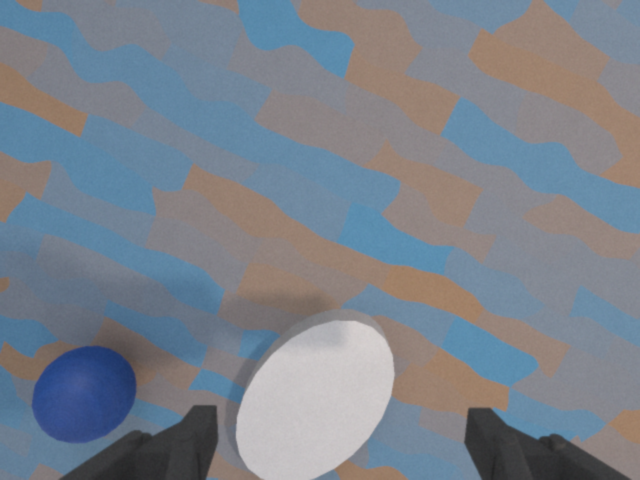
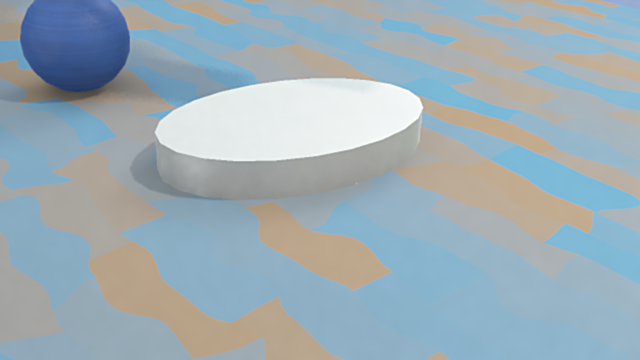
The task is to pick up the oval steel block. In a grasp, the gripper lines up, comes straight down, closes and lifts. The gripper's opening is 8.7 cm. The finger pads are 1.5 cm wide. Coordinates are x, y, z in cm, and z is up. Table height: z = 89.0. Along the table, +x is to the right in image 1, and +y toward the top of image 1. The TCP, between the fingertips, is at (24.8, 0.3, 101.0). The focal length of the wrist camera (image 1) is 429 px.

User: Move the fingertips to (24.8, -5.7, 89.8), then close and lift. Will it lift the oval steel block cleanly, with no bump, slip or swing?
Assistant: No.

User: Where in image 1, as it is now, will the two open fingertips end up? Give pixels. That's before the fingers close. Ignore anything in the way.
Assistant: (263, 388) and (400, 390)

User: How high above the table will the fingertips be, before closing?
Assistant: 0.8 cm
